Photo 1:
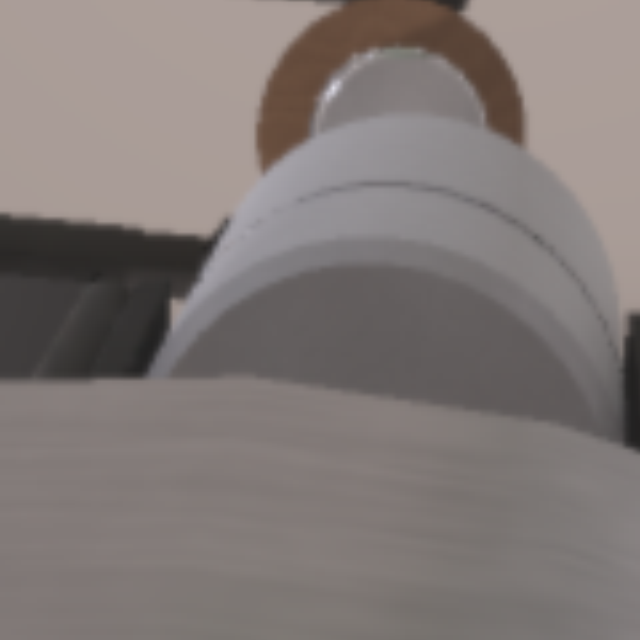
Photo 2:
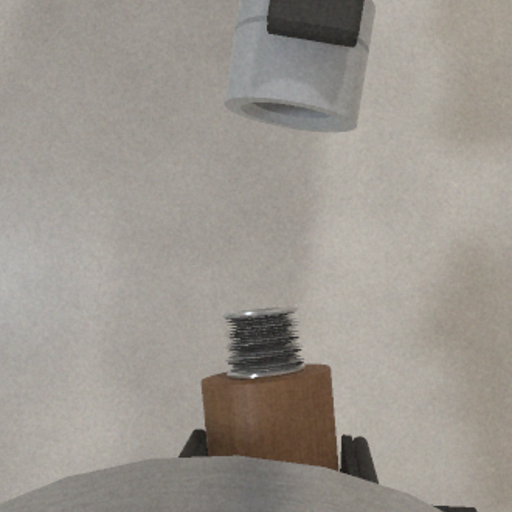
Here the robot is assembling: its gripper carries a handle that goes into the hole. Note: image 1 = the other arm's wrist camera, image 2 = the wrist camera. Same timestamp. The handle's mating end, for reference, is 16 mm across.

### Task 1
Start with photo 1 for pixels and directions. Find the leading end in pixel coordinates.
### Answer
[401, 140]
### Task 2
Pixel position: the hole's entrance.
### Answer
[412, 320]
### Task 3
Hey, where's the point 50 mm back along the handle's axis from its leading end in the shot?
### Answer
[371, 118]
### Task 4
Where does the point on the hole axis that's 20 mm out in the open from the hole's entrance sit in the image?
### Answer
[434, 217]
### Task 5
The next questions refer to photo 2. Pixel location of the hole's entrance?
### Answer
[290, 116]
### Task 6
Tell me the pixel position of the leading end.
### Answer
[260, 308]
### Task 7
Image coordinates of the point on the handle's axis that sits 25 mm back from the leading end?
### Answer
[272, 436]
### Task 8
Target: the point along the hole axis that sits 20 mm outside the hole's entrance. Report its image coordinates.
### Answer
[275, 213]
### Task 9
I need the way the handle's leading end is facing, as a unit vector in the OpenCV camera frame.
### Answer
[-0.10, -0.99, 0.09]
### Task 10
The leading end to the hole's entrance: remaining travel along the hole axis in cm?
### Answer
3.9 cm
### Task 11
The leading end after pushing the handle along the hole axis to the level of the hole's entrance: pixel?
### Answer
[291, 112]
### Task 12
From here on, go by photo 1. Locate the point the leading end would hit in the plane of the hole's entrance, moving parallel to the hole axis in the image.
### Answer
[346, 317]
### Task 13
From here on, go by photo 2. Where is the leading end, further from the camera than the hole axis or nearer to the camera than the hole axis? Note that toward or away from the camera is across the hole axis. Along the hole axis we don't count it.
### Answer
Nearer
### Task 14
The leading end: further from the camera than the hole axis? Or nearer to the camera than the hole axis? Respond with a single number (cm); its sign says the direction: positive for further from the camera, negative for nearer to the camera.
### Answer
-0.4
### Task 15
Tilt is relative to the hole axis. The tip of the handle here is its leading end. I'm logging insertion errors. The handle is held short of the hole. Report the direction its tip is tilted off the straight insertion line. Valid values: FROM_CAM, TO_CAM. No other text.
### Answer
FROM_CAM
